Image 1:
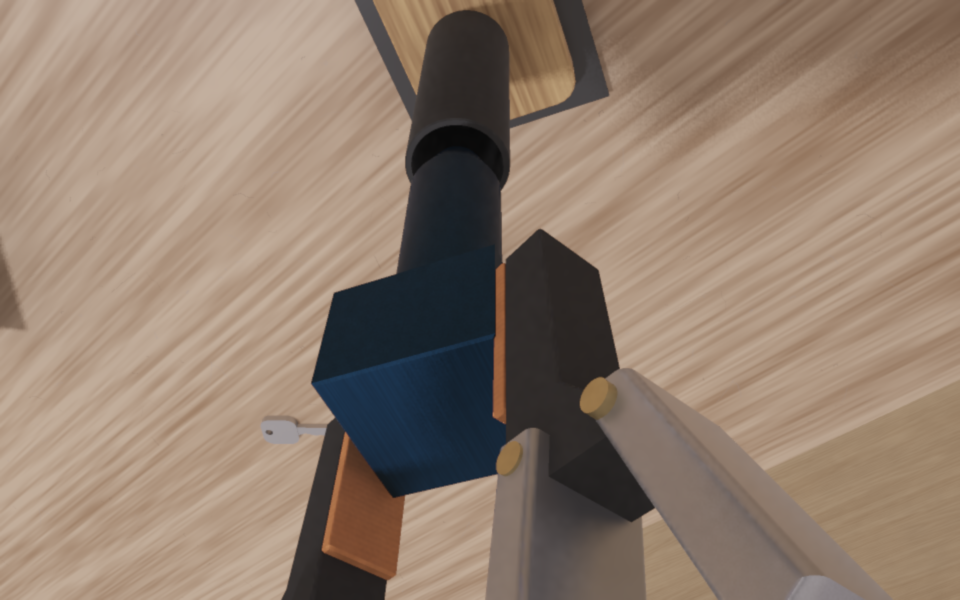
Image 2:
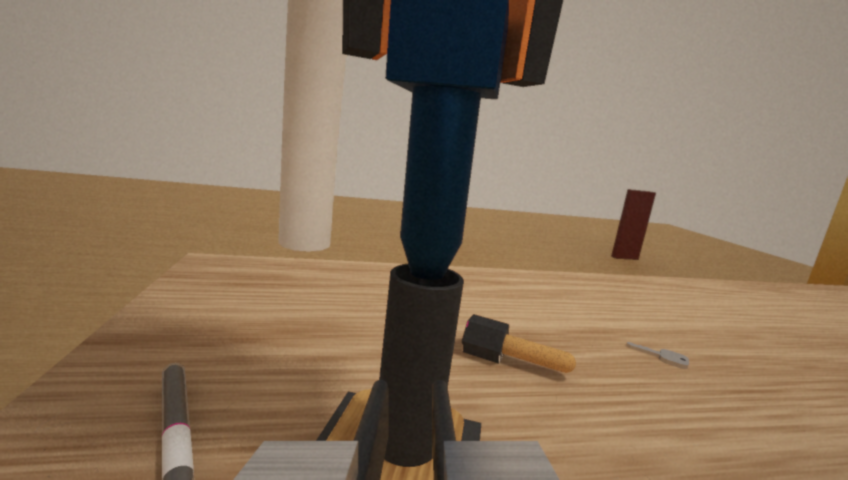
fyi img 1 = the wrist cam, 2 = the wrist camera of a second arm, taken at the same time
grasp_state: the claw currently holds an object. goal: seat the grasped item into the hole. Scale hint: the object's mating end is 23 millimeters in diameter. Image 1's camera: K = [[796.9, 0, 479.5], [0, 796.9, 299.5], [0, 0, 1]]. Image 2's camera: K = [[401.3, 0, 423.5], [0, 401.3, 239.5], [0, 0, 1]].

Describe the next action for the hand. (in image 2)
It's lined up and straight, so guide it straight in.
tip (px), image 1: (457, 167)
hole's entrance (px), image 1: (457, 166)
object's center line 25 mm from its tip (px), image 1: (453, 219)
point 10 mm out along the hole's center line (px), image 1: (455, 187)
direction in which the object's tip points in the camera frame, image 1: [0.01, -0.63, 0.78]
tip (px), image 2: (427, 273)
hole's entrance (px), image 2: (427, 274)
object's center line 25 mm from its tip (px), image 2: (434, 208)
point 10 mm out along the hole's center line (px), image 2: (430, 249)
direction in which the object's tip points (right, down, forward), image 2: [-0.10, 0.96, 0.26]
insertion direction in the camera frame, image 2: [-0.12, 0.96, 0.25]
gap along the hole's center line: 0.3 mm
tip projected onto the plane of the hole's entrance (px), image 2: (427, 274)
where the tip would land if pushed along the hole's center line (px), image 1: (457, 166)
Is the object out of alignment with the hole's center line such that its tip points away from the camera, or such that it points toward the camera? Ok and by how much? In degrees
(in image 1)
1° away
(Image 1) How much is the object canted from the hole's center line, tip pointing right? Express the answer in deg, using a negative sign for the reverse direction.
0
